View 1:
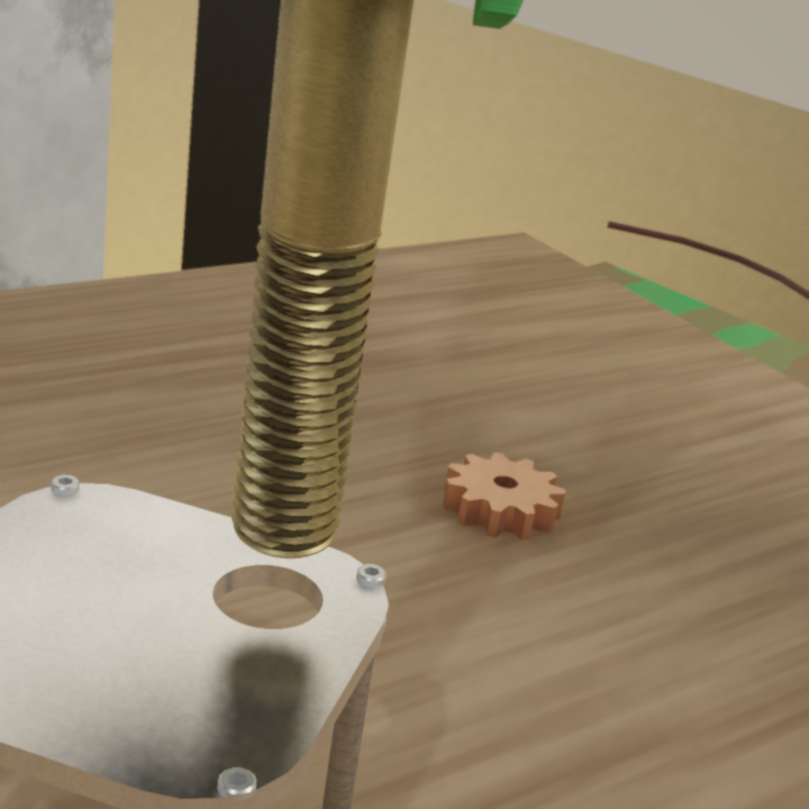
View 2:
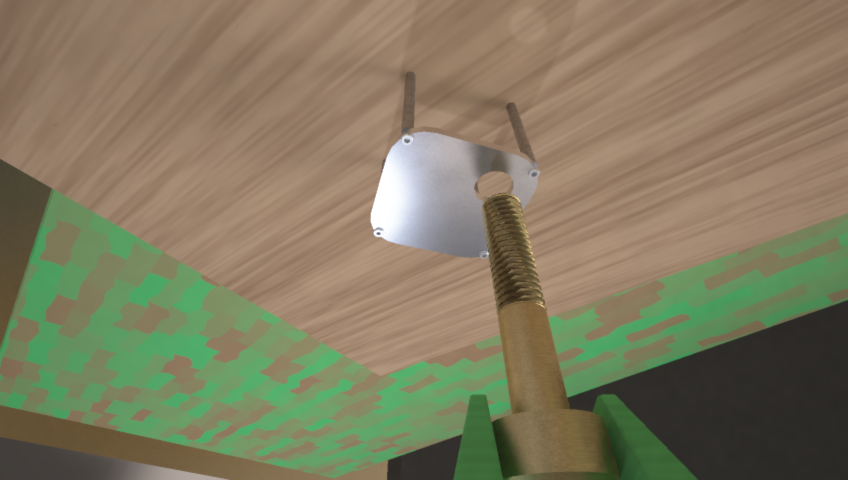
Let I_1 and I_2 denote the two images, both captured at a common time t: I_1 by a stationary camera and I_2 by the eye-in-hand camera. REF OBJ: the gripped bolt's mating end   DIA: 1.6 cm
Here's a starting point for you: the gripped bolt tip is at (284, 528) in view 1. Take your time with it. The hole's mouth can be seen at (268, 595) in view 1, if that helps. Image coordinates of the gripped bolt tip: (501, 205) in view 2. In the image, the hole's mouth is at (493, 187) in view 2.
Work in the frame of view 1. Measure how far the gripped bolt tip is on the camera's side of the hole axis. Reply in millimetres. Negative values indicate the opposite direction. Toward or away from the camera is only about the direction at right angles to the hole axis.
0

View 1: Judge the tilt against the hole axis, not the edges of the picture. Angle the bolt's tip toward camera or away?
toward
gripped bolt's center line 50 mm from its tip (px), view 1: (321, 217)
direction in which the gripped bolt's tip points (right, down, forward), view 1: [-0.14, 0.85, 0.52]
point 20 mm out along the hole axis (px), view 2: (500, 219)
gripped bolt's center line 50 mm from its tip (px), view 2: (522, 316)
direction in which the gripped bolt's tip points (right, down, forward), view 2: [-0.01, -0.77, 0.64]
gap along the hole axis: 12 mm
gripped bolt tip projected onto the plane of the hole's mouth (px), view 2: (497, 187)
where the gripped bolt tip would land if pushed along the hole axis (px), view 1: (277, 596)

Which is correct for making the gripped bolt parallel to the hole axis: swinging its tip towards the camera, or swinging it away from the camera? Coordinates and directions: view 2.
away
